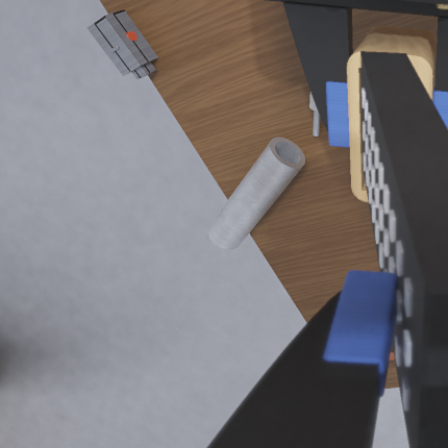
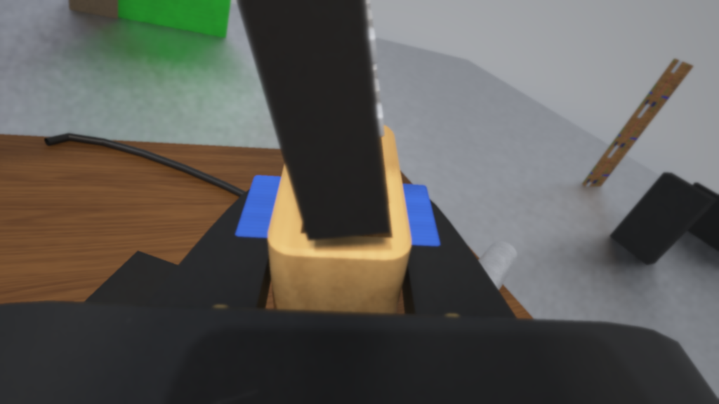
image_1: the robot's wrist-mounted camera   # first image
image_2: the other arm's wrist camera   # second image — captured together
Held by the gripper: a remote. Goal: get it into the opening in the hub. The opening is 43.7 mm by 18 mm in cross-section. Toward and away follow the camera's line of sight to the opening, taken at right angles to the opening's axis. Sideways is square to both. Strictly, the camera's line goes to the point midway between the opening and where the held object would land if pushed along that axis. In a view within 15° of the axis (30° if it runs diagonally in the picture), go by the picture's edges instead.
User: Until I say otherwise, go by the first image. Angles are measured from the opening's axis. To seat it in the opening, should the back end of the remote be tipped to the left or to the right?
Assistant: left

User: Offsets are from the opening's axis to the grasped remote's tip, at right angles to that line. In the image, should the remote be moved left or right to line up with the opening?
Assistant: Right

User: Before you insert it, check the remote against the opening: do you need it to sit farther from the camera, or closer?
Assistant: Farther

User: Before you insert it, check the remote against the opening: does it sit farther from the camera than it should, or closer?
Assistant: Closer

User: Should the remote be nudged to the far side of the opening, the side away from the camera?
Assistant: Yes
